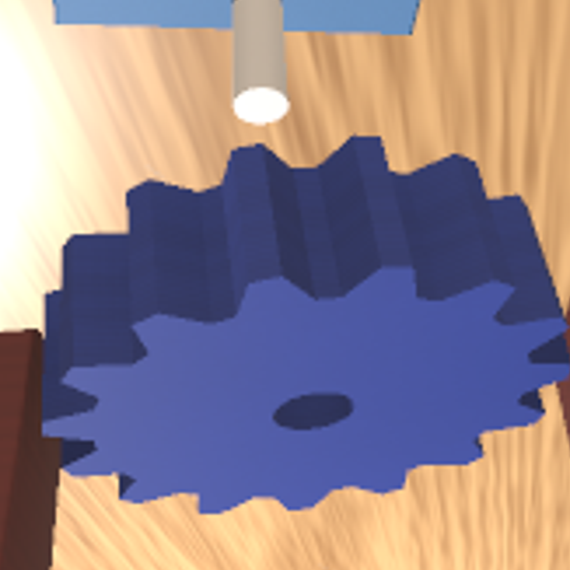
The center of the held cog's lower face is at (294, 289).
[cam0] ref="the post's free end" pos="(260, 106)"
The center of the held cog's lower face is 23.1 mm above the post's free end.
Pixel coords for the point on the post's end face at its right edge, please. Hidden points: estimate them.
(288, 104)

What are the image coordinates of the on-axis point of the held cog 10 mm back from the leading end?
(311, 393)

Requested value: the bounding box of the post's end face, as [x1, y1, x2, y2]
[233, 88, 288, 123]

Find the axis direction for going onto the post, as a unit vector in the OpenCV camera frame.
[-0.04, -0.74, 0.68]

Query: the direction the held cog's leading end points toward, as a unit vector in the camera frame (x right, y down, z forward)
[-0.13, -0.74, 0.66]

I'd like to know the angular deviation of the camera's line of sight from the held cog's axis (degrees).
60

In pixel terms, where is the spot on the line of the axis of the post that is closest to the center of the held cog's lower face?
(268, 298)

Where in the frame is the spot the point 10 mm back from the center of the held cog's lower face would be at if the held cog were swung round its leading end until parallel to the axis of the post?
(300, 393)

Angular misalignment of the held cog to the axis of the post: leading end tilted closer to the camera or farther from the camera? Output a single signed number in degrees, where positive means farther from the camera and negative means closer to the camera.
-1

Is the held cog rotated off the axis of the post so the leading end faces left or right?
Left

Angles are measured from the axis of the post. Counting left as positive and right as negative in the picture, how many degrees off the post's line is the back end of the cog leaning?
-5°

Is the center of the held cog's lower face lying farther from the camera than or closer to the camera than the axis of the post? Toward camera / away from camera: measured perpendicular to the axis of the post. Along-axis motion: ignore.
Closer

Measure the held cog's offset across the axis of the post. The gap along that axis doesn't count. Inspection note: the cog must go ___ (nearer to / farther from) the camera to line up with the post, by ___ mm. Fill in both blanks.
Farther from, 1.3 mm
